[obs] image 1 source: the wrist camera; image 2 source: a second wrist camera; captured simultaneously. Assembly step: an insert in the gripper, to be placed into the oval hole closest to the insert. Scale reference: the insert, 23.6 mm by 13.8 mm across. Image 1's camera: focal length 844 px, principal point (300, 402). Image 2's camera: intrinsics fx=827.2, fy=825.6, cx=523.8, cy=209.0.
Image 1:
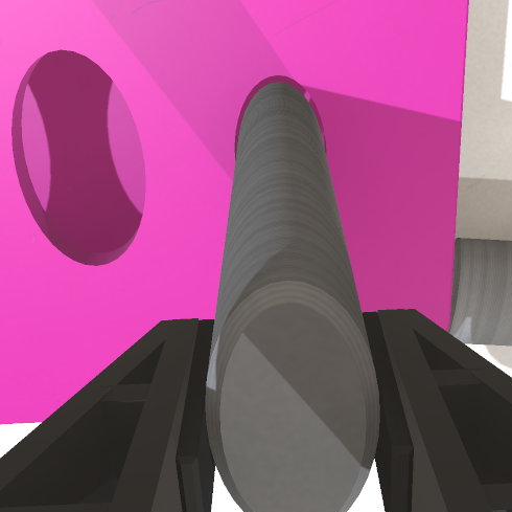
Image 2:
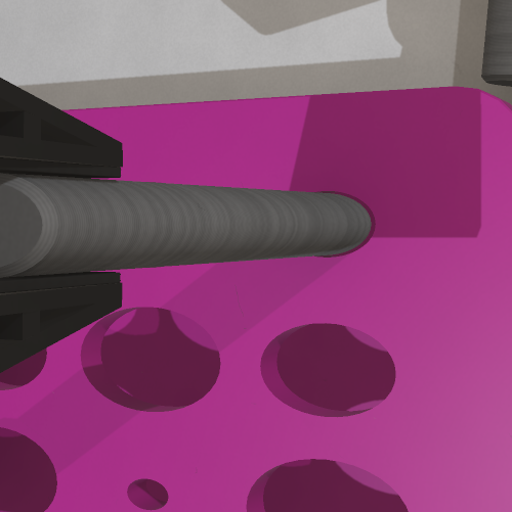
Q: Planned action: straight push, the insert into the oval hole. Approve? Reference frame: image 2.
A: Yes. It's lined up and straight, so push it straight in.
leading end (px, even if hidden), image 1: (280, 157)
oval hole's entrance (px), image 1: (280, 155)
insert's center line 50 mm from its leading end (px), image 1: (286, 273)
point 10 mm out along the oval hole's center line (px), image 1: (281, 172)
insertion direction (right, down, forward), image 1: [-0.03, -0.51, 0.86]
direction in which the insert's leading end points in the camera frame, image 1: [-0.03, -0.51, 0.86]
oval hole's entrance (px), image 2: (326, 224)
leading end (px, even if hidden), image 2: (326, 224)
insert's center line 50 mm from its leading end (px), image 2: (162, 224)
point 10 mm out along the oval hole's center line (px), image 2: (300, 224)
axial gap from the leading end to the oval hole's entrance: 0.2 mm
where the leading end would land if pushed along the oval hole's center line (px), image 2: (327, 224)
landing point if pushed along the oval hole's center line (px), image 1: (280, 157)
